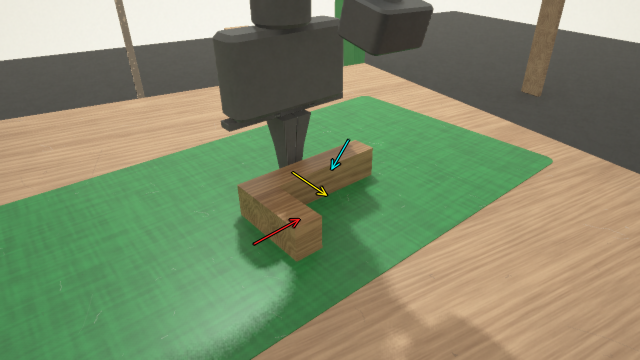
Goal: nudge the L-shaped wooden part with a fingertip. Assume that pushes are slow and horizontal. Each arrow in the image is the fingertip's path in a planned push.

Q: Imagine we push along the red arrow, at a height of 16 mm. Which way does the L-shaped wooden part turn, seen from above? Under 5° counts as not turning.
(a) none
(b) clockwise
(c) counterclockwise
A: c

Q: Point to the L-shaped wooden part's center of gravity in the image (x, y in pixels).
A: (304, 190)
